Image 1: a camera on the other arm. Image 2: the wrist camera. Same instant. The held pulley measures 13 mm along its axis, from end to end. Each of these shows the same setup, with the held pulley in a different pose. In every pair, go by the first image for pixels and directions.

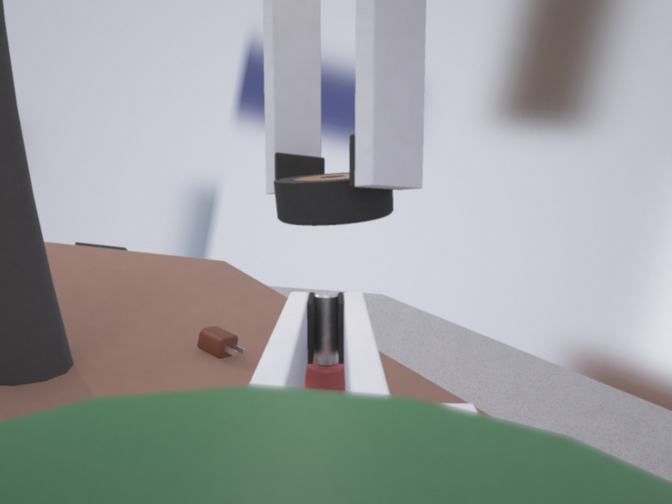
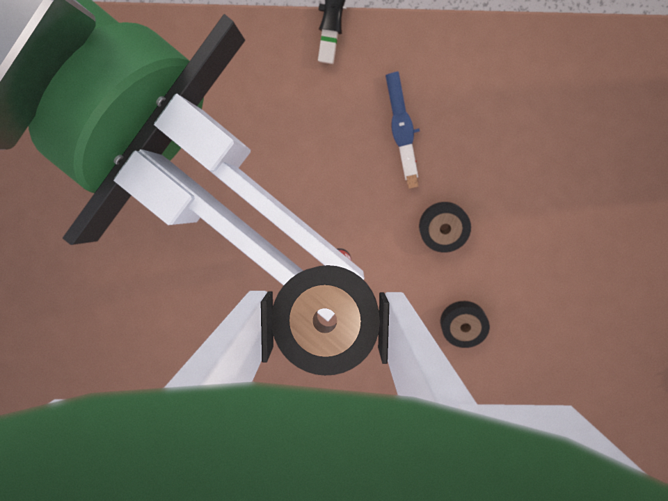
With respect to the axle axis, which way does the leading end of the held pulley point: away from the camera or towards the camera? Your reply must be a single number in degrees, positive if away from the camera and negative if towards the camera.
9
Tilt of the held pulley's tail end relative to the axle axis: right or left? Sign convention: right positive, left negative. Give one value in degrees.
-4
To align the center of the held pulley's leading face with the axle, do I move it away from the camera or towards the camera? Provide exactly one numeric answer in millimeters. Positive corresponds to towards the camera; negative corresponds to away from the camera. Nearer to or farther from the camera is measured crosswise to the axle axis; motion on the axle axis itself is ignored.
-4.6
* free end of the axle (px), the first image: (326, 293)

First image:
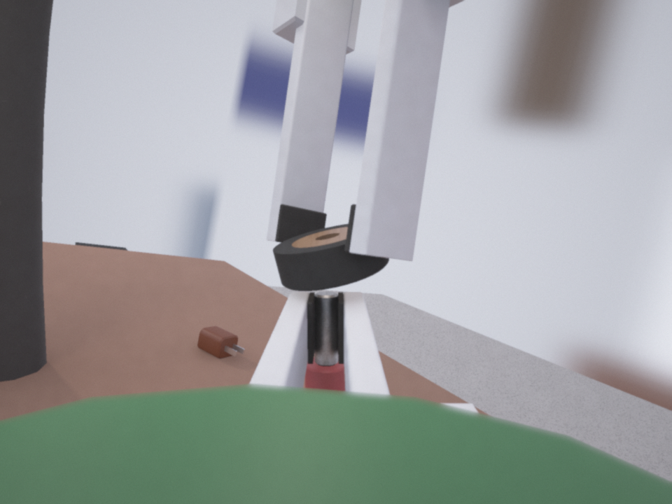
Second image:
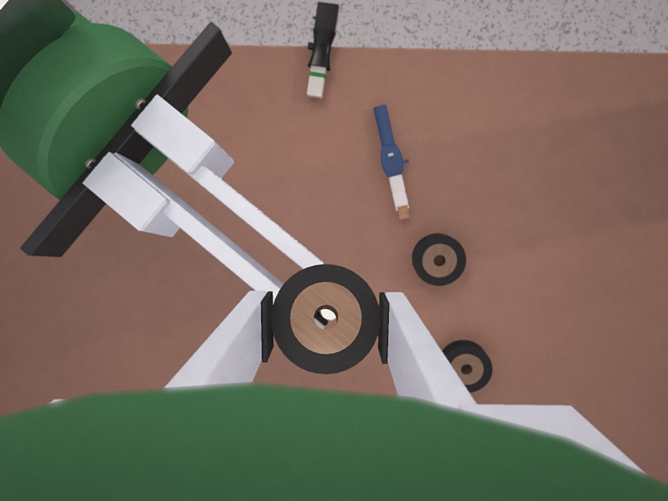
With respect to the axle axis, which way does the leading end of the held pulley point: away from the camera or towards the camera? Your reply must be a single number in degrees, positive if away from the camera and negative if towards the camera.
8
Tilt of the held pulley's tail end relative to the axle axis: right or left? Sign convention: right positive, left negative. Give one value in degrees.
-13
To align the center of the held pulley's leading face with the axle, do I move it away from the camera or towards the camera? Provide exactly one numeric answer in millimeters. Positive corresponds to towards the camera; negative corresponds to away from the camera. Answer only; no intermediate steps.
0.3
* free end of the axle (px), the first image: (326, 293)

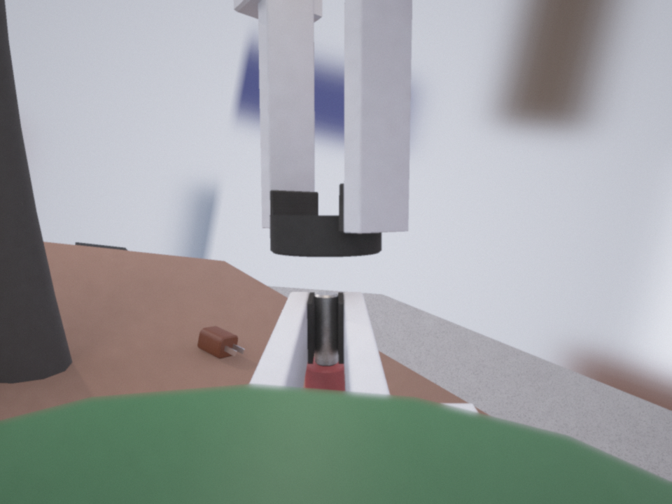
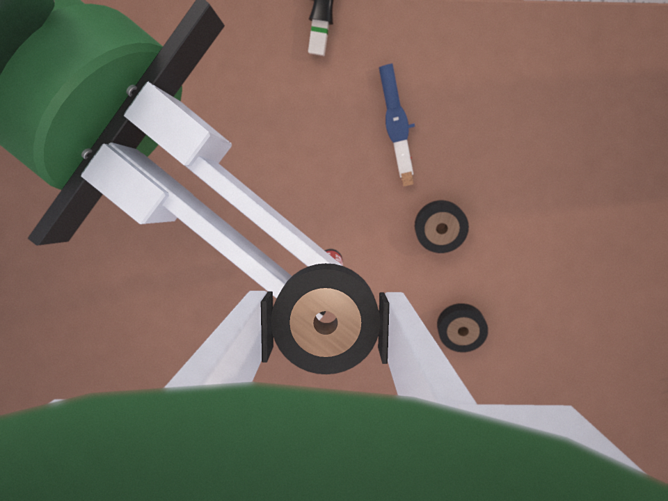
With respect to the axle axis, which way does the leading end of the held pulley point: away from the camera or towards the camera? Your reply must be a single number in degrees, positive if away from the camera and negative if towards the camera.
0
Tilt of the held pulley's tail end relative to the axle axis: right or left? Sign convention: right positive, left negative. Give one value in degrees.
0
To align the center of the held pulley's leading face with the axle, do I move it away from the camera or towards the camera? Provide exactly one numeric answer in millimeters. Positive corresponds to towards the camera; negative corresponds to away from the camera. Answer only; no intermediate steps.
0.0
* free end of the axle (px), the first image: (326, 293)

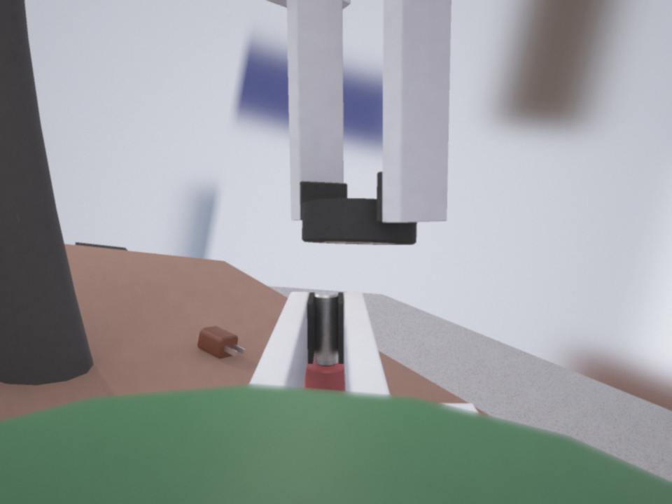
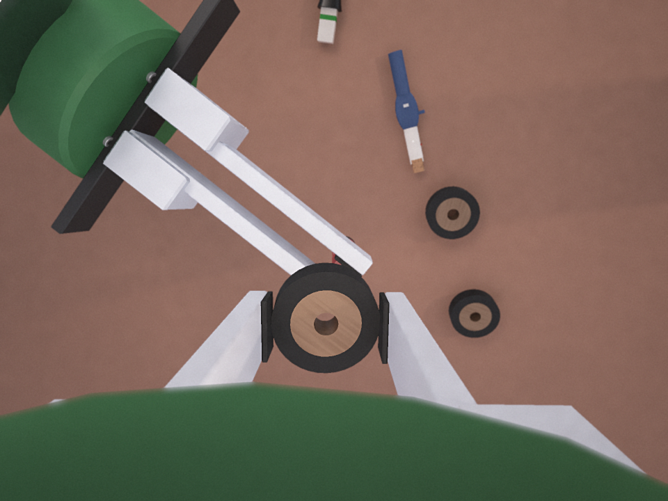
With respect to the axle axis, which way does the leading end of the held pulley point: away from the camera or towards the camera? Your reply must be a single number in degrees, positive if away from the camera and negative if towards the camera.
-6
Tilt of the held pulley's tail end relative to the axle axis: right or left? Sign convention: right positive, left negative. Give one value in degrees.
1
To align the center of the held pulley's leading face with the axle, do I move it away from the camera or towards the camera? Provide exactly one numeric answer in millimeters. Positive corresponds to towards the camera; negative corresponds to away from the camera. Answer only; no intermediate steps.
-3.6
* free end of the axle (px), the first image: (326, 293)

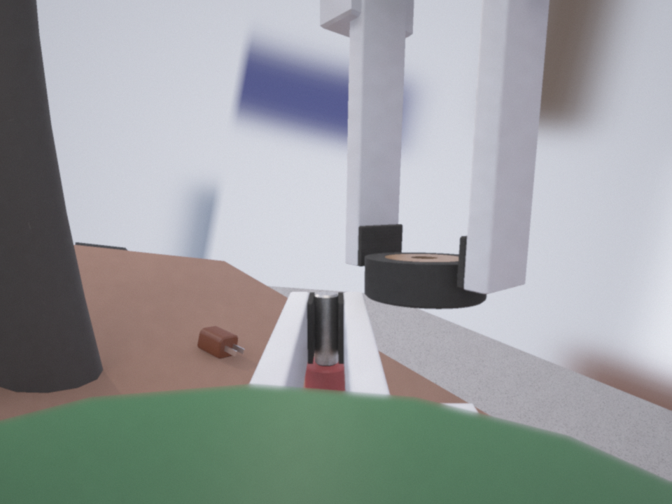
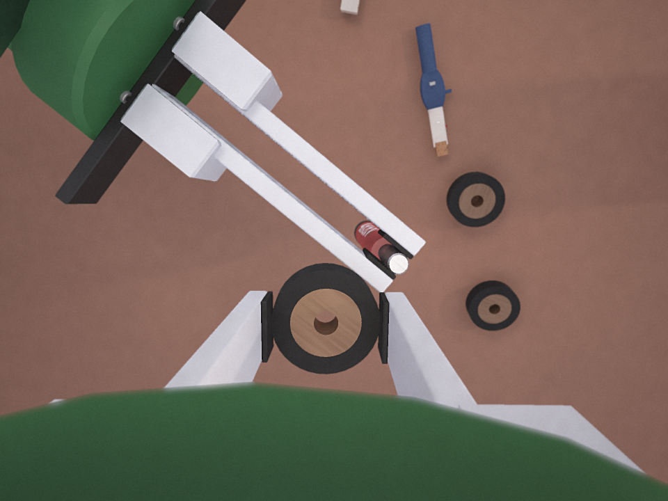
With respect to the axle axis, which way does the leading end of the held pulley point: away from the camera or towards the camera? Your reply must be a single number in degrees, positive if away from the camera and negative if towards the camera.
0
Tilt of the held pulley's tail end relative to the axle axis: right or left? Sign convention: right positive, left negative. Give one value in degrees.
0
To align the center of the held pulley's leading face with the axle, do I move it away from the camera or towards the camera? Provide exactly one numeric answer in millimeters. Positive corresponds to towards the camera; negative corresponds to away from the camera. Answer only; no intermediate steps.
-7.5
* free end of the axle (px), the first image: (326, 293)

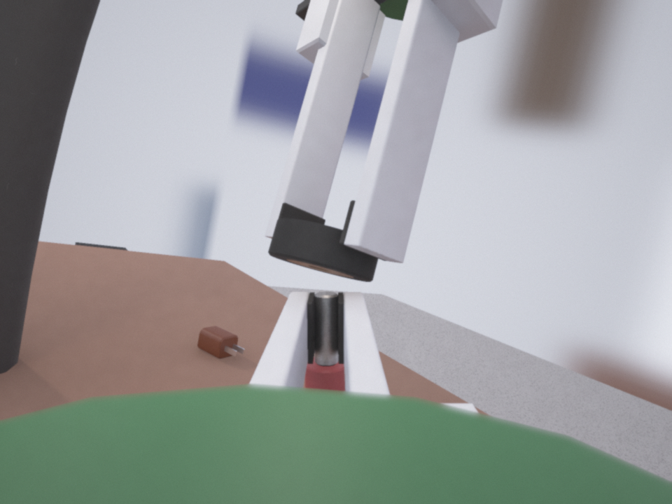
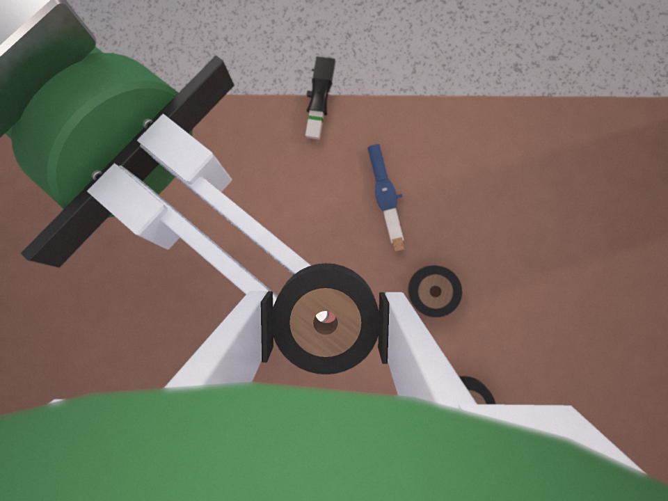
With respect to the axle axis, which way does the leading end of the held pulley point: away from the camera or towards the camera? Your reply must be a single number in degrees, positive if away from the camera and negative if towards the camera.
-11
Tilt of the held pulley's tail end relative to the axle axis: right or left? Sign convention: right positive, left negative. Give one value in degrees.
15
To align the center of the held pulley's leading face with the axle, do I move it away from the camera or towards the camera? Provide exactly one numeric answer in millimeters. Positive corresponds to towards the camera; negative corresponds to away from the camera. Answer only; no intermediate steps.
2.8
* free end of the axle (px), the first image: (326, 293)
